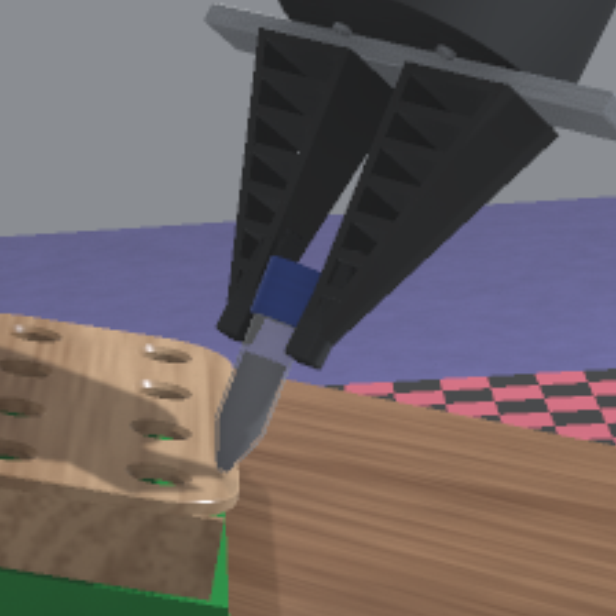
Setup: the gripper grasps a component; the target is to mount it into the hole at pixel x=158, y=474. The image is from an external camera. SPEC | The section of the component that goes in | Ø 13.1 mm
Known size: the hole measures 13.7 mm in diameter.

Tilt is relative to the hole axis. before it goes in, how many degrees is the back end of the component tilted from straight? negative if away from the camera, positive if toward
-15.9°
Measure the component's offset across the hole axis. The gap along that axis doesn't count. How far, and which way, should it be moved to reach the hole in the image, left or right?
15.3 mm left
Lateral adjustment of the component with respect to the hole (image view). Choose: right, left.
Left
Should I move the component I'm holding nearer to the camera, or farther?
I should move it nearer.
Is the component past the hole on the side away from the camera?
Yes
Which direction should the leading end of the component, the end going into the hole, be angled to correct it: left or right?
right
